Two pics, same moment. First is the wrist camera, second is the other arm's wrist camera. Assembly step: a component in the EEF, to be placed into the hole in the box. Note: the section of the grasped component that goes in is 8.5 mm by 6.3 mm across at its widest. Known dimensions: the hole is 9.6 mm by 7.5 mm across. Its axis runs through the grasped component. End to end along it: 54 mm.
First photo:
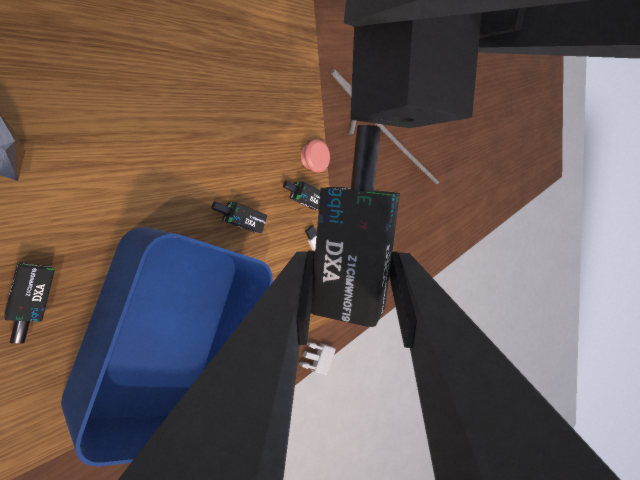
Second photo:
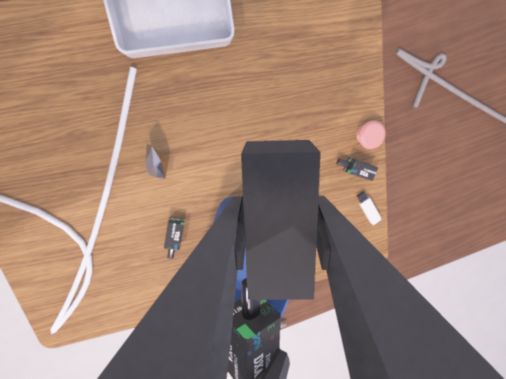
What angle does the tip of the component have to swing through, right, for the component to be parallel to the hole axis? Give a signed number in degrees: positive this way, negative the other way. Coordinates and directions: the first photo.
-4
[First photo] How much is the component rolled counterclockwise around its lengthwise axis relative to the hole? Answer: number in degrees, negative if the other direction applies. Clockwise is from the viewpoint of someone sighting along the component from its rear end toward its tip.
-41
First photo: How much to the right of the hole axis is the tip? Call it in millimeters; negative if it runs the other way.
-8
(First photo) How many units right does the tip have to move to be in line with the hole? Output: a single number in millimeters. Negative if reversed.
8
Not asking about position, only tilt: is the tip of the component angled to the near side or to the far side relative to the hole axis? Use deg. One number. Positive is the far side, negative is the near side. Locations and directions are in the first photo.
-2
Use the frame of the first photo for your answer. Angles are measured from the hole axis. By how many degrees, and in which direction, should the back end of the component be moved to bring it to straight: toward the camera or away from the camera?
2°, toward the camera
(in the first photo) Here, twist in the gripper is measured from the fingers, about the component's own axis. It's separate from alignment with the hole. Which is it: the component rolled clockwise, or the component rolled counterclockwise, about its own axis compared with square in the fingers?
Counterclockwise
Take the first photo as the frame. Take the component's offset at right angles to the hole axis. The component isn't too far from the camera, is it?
No, it isn't.
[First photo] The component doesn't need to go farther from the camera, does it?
Yes, it does.
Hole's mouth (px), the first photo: (397, 119)
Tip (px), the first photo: (369, 127)
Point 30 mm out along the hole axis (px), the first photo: (391, 222)
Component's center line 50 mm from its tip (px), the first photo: (350, 297)
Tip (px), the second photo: (250, 281)
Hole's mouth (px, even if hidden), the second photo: (275, 275)
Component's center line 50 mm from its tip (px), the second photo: (251, 363)
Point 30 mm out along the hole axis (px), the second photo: (275, 332)
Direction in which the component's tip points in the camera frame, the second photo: [-0.01, -0.92, -0.38]
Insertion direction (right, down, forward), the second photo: [-0.03, -0.95, -0.32]
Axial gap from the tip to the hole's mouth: 3 mm
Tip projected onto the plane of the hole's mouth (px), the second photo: (250, 274)
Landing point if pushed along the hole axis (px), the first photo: (369, 115)
